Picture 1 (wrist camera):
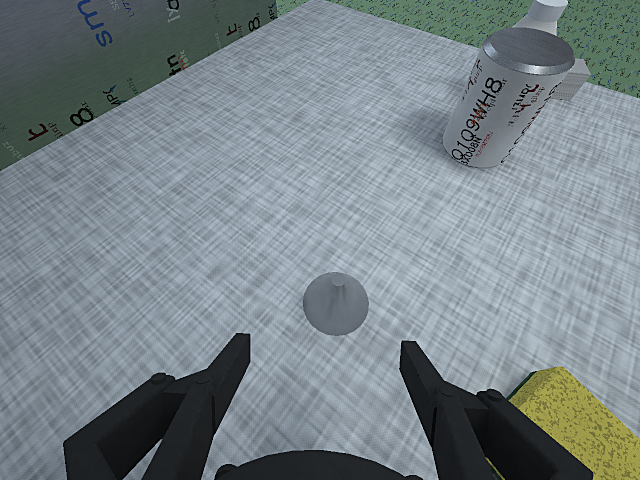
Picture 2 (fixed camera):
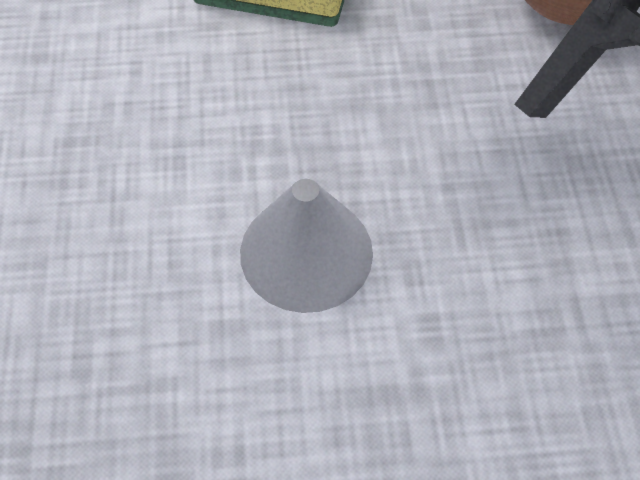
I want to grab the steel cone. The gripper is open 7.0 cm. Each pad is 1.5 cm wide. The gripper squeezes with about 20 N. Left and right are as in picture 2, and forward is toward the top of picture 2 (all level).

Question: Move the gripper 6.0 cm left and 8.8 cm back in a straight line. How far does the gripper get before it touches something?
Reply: All the way
